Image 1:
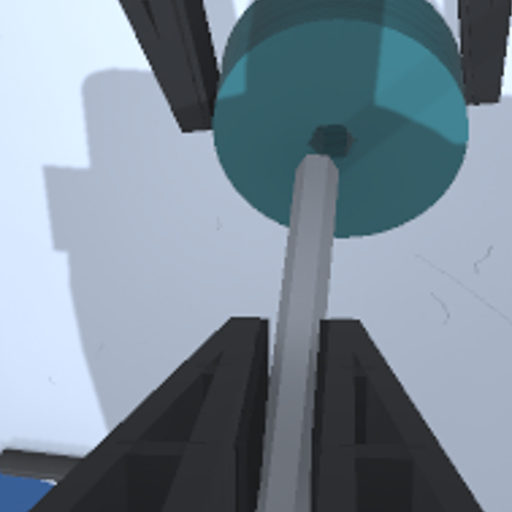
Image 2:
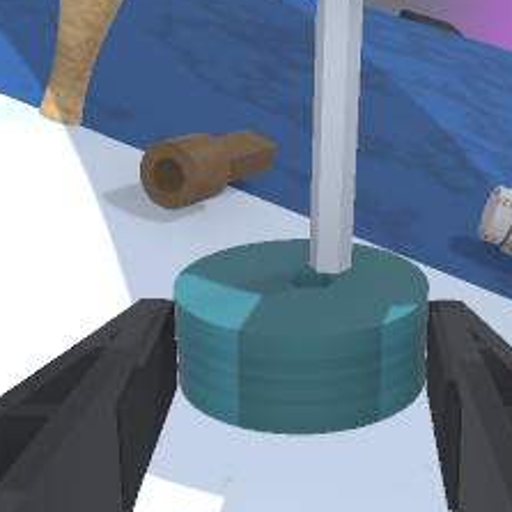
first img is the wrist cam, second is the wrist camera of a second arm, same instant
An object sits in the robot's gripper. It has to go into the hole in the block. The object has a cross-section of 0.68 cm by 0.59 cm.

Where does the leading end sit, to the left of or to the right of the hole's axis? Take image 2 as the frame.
Right
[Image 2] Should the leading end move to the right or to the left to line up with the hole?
Left
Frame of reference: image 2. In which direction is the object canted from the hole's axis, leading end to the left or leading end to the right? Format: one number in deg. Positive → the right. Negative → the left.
-2
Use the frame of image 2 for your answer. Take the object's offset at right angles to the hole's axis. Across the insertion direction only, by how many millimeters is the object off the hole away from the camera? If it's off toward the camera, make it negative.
+4.3 mm
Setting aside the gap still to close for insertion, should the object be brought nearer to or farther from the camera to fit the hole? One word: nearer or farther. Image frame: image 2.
nearer
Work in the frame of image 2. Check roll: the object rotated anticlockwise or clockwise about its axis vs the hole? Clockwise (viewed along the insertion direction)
Clockwise
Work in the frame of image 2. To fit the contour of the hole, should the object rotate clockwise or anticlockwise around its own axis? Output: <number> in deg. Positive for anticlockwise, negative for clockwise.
+8
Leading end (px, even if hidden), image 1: [317, 169]
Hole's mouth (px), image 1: [332, 143]
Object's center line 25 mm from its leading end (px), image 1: [307, 267]
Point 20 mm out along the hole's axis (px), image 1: [329, 219]
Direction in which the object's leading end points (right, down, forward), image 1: [0.03, -0.68, 0.73]
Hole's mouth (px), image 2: [311, 279]
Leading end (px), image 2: [330, 268]
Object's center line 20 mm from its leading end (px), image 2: [334, 146]
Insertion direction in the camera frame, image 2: [-0.01, 0.90, 0.43]
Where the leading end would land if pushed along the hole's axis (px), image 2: [330, 269]
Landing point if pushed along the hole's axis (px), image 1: [317, 168]
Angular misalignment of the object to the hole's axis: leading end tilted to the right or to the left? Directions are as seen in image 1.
Right
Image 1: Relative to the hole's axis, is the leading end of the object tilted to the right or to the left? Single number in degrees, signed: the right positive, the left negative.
+2
